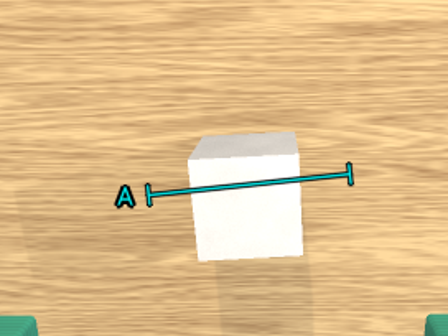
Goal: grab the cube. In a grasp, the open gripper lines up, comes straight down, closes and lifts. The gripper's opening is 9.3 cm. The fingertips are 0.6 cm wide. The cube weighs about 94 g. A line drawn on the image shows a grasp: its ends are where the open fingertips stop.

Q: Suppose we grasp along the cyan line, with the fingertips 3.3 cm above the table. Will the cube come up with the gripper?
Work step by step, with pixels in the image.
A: Open fingertips: (148, 195) and (349, 174)
Way in: clear.
The fingers overlap it by 1.4 cm from their tips.
Width at the pads: 4.7 cm
Once gripped, the pads press on it head-on.
Weight: about 94 g
Center of mass: (249, 191), 0.7 cm horizontally from the middle of where it's gripped
The pads can hold that.
Answer: Yes
